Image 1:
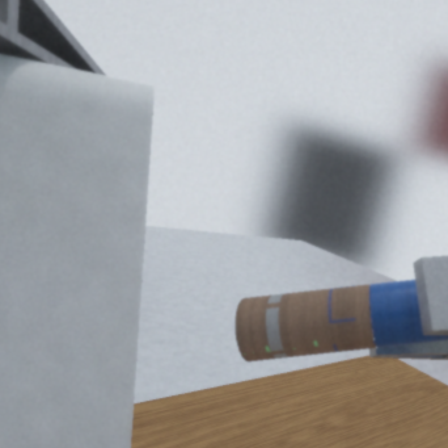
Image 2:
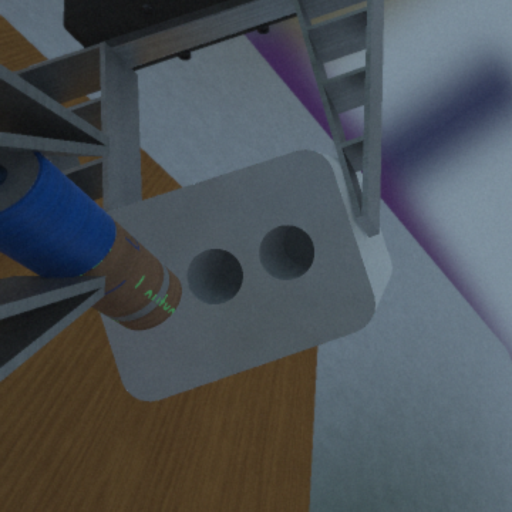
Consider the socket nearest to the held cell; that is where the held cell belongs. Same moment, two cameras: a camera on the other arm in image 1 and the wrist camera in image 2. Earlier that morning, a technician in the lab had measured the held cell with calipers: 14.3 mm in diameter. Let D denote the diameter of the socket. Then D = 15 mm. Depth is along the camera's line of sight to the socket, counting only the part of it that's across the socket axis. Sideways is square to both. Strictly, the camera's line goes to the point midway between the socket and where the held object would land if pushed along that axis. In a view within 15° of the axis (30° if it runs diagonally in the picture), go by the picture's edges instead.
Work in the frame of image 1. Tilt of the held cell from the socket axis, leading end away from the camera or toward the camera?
Away
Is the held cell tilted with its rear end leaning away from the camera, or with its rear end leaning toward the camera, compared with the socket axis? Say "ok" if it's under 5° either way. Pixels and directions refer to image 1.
Toward
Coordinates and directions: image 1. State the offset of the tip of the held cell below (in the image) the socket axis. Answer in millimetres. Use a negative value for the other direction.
5.8
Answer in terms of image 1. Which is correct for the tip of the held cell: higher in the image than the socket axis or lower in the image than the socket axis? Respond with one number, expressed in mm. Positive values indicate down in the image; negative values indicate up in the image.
5.8
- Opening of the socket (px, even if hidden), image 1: (136, 302)
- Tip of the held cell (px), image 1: (245, 329)
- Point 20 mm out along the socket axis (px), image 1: (238, 303)
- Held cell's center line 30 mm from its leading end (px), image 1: (377, 315)
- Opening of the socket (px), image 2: (214, 276)
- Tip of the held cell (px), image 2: (149, 299)
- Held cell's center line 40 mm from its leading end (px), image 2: (34, 213)
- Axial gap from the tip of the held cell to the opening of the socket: 21.9 mm
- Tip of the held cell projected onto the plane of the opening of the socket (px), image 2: (193, 282)
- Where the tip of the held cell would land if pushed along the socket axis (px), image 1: (134, 331)
